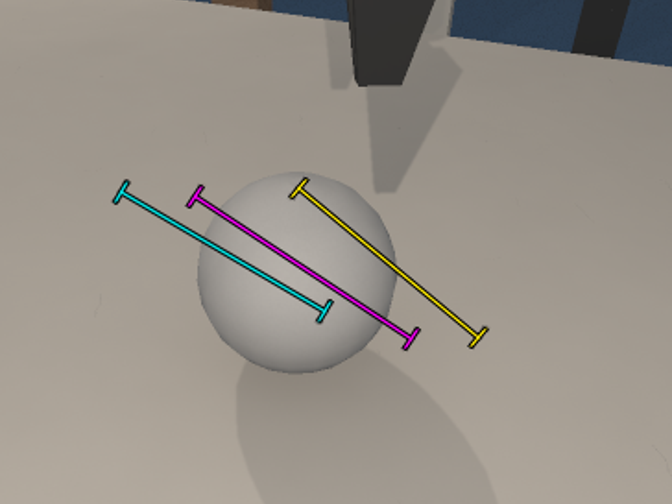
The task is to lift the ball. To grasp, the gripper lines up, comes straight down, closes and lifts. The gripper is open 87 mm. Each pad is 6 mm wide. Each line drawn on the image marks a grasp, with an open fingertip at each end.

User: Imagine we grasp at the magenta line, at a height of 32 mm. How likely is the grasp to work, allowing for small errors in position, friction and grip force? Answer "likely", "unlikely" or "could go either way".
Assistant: likely
